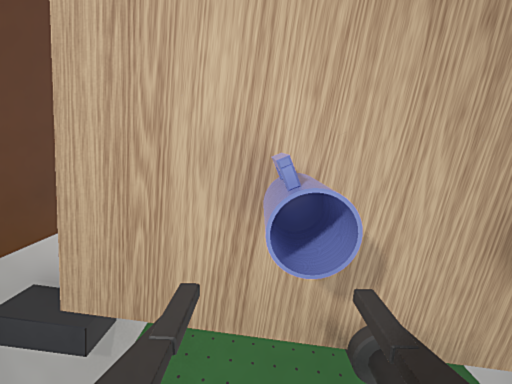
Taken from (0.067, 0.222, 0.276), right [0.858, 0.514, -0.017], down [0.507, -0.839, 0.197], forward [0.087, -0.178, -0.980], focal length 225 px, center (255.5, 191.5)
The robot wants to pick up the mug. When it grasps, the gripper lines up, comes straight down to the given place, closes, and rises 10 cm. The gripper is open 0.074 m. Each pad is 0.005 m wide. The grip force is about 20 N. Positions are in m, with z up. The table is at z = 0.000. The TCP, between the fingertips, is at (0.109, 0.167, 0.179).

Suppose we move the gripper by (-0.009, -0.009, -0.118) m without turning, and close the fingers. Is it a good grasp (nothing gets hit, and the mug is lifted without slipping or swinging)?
Yes
